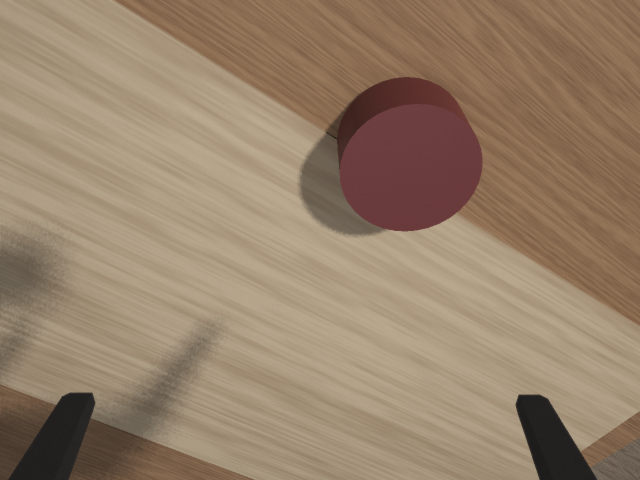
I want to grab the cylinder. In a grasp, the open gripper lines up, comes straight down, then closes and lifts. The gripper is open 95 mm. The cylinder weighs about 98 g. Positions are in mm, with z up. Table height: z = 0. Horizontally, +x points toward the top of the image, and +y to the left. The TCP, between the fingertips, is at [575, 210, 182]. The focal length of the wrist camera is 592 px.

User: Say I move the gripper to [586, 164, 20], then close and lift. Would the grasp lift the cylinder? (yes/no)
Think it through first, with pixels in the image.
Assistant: Open fingertips: [305, 92] and [519, 95]
Their height above the table: 20 mm
Way in: clear.
The fingers overlap it by 14 mm from their tips.
They meet a corner or a slope.
That's too steep for friction to hold.
Answer: no
